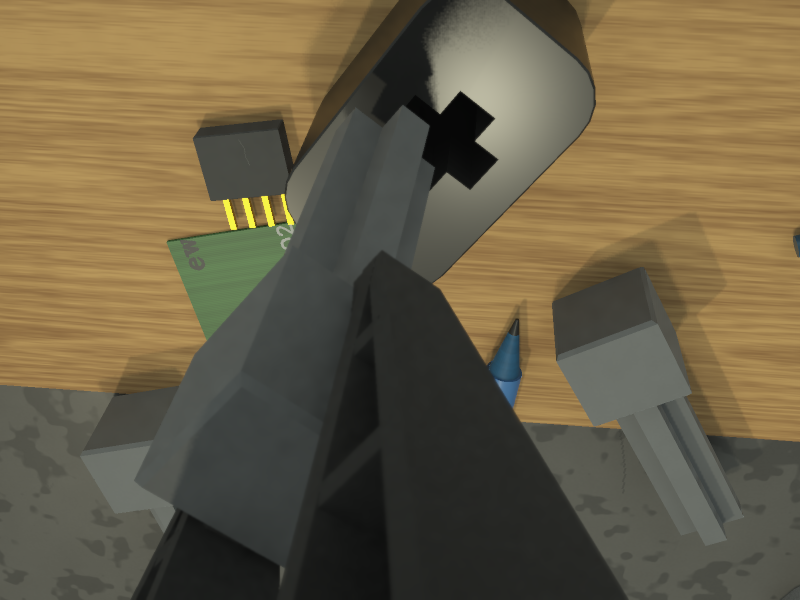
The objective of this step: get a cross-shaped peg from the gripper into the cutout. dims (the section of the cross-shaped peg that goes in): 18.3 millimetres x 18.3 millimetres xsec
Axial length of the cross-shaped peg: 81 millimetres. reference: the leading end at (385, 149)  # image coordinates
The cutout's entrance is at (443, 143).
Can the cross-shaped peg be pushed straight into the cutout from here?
Not yet. Tilt the cross-shaped peg's back end 2° right and 6° towards the camera, pivoting on its leading end. Shift the cross-shaped peg 10.5 mm right and 2.0 mm away from the camera. Then push it straight in.
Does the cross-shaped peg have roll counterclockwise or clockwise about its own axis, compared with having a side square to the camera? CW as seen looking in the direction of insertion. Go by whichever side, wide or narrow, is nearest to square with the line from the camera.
Clockwise
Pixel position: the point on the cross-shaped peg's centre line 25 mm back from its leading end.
(361, 224)
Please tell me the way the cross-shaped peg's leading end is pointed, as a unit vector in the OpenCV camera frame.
[0.15, -0.62, 0.77]
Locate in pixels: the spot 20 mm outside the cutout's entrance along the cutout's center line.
(437, 190)
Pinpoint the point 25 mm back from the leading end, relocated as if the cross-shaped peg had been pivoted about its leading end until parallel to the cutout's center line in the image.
(369, 213)
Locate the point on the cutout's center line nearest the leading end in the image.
(439, 169)
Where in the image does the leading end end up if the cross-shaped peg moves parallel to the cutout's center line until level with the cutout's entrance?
(392, 123)
